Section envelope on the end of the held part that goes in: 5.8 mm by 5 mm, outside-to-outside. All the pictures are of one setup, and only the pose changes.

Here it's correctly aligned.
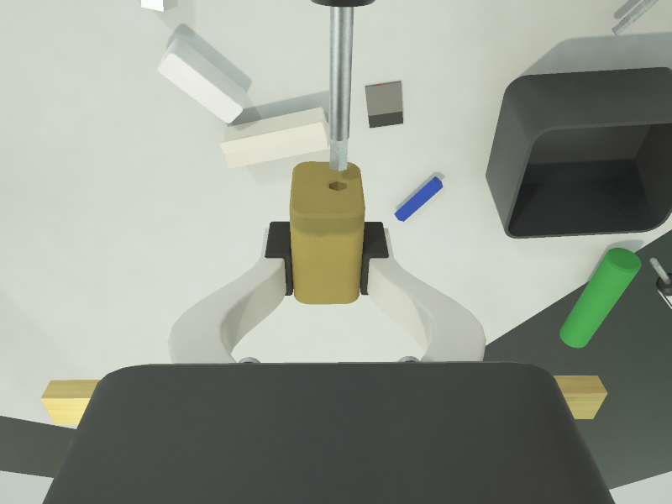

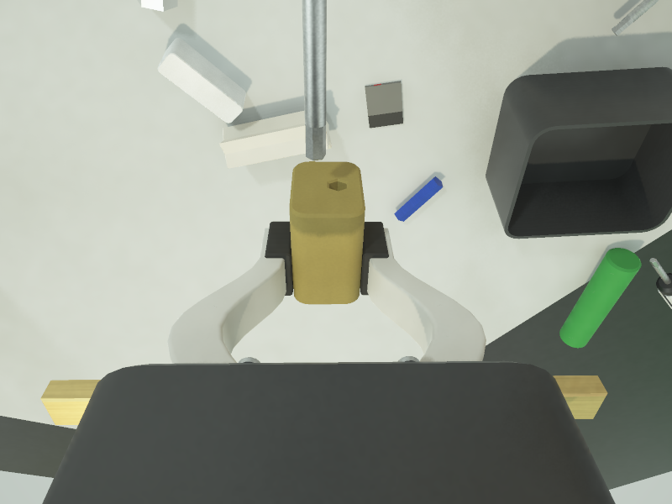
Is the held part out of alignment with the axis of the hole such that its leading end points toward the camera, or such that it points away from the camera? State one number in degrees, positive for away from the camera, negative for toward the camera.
0
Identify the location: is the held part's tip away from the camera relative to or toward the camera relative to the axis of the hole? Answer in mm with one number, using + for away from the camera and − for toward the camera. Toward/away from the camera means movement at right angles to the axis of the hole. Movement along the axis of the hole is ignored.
-3.6
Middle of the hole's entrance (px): (337, 184)
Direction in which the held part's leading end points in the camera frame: [-0.02, 0.78, 0.62]
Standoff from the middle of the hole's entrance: 11.1 mm

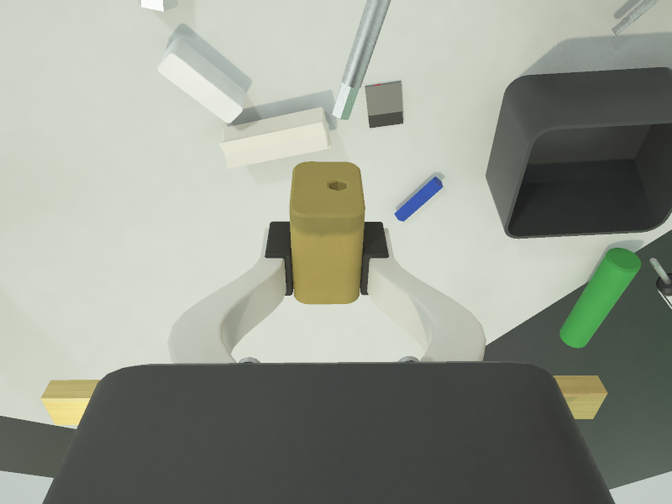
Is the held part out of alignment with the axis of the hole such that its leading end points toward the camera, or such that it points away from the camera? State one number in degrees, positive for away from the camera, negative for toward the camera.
0
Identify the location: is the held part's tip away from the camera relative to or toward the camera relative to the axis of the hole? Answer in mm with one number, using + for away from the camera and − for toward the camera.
6.9
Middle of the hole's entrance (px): (337, 184)
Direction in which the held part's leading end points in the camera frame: [-0.30, 0.74, 0.60]
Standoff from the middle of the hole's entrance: 18.8 mm

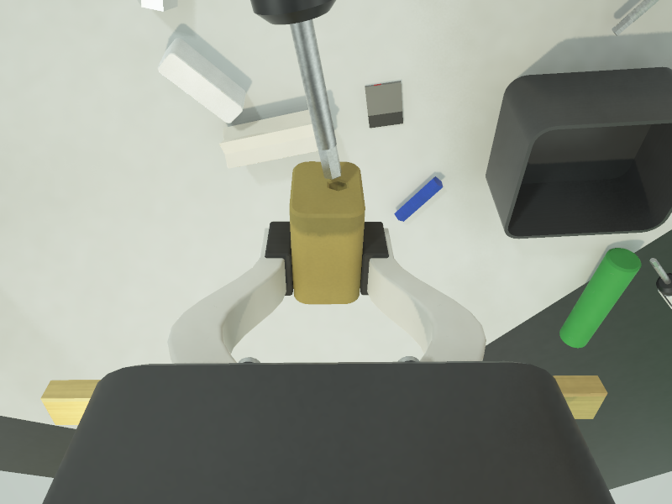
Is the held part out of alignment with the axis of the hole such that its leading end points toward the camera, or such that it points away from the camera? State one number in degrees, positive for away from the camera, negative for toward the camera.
1
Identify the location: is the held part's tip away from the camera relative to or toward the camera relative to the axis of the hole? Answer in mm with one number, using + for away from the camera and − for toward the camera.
-0.3
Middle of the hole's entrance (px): (337, 184)
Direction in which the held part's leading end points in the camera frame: [0.18, 0.76, 0.62]
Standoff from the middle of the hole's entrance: 3.3 mm

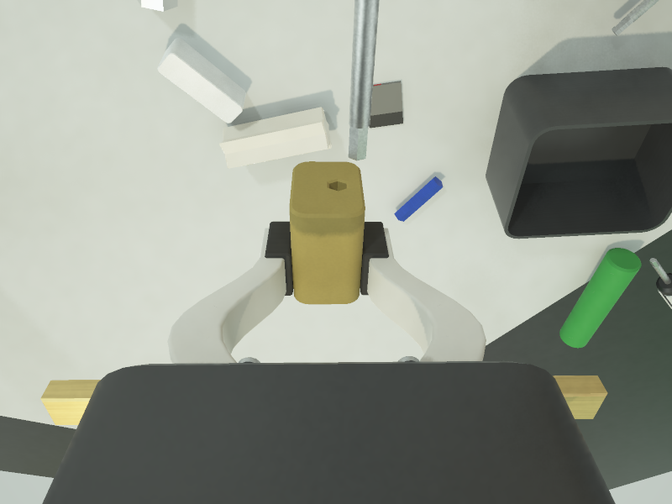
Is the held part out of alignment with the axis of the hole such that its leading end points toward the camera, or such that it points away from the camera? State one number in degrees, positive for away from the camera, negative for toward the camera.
1
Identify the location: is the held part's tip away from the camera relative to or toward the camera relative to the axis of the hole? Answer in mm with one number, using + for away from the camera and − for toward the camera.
-1.8
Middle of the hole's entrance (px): (337, 184)
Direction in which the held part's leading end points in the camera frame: [-0.03, 0.77, 0.64]
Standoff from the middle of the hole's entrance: 10.6 mm

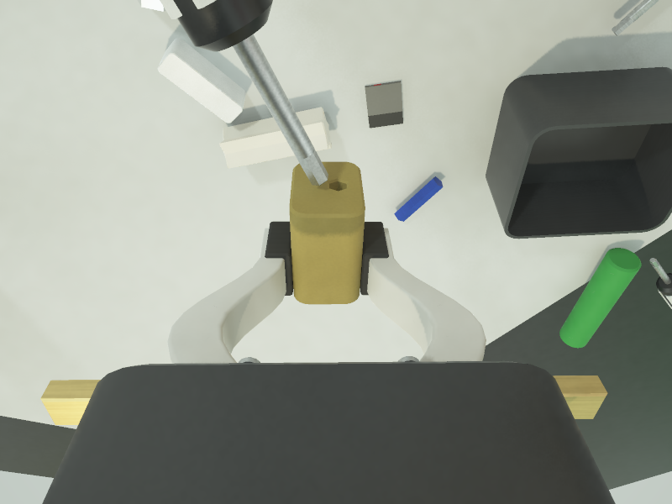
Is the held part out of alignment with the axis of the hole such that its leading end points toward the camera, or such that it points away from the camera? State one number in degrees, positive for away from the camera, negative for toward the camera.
3
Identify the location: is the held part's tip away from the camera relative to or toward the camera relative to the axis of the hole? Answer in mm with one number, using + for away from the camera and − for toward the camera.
-3.4
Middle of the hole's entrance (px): (337, 184)
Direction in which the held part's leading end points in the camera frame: [0.41, 0.68, 0.61]
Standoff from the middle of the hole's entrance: 3.3 mm

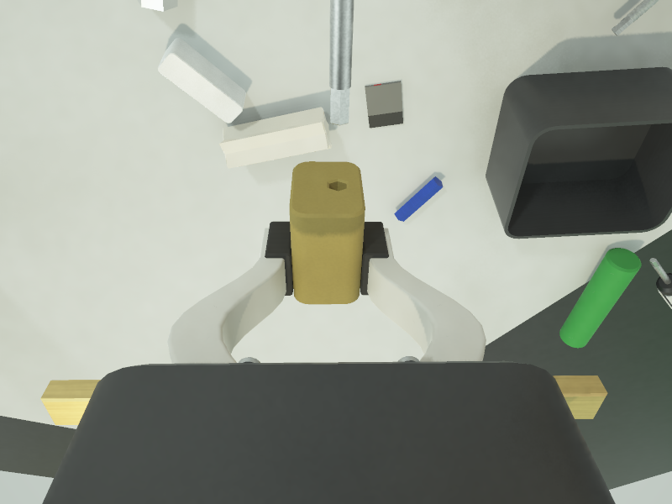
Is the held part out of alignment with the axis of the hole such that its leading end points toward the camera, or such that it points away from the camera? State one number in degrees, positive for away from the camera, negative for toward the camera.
0
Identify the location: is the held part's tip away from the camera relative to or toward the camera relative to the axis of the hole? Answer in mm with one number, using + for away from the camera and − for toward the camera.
0.1
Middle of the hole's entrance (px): (337, 184)
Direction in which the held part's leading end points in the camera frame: [-0.02, 0.78, 0.62]
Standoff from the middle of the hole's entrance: 20.0 mm

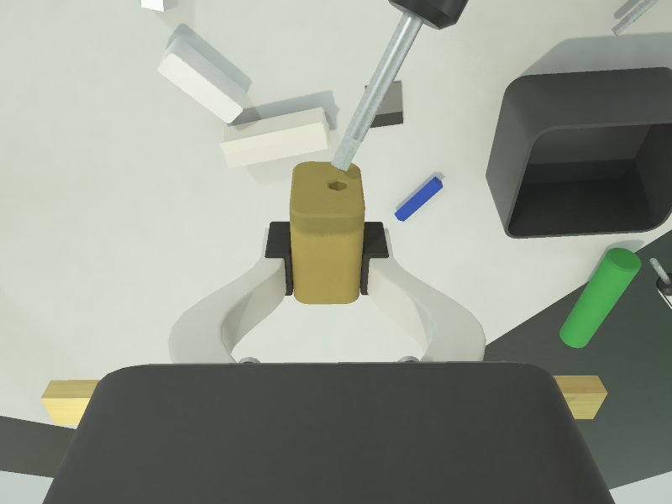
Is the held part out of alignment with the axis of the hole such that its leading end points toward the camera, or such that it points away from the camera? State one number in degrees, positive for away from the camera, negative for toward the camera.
-14
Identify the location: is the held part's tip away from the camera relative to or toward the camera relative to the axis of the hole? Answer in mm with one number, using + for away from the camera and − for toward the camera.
0.1
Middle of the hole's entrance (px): (337, 184)
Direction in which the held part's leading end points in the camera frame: [-0.44, 0.82, 0.37]
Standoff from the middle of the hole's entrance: 5.8 mm
